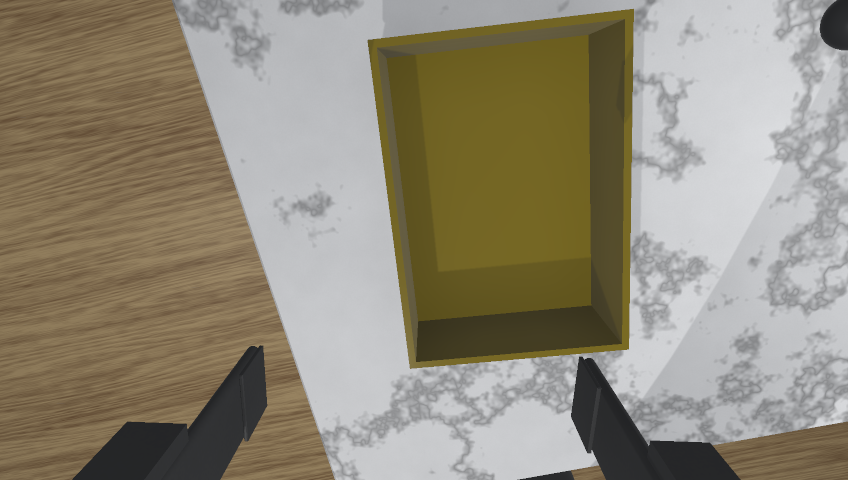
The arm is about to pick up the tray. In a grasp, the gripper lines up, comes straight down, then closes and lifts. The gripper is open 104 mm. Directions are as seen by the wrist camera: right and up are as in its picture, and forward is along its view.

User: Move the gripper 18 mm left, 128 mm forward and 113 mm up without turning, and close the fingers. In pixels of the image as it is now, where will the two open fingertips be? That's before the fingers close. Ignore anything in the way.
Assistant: [305, 128] and [477, 134]

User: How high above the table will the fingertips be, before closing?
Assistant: 6 mm

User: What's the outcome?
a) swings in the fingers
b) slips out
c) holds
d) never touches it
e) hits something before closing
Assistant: c
